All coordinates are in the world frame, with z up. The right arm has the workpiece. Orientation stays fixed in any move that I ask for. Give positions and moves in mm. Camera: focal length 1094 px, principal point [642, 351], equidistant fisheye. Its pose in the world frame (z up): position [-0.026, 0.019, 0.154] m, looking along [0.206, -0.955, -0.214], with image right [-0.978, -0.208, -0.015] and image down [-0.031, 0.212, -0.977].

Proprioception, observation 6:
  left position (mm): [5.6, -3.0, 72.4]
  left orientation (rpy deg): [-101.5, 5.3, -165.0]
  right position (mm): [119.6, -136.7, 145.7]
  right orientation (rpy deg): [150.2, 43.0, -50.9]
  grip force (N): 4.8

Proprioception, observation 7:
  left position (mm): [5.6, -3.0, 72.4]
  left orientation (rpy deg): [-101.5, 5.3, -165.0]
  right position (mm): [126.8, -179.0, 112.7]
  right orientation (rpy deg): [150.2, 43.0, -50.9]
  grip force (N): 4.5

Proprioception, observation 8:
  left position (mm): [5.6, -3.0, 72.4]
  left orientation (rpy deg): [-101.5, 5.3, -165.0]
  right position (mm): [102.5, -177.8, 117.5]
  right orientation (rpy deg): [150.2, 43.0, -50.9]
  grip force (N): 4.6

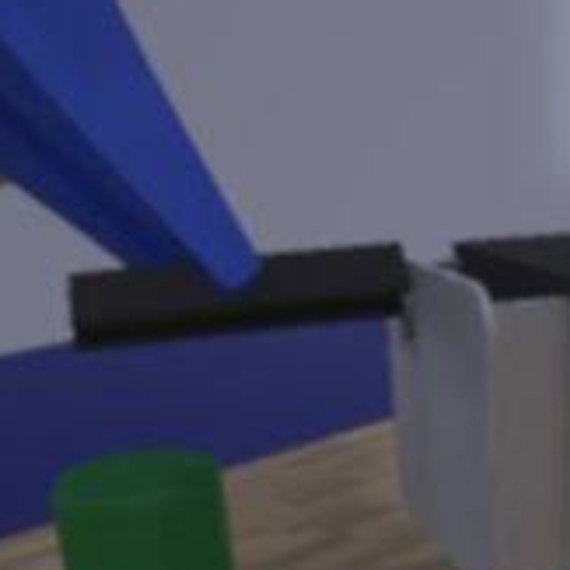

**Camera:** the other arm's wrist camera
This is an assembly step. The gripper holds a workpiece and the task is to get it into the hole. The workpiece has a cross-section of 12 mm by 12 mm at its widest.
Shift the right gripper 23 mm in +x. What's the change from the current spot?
[23.0, 0.0, 0.0]
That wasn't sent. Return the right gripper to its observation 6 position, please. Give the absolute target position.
[119.6, -136.7, 145.7]
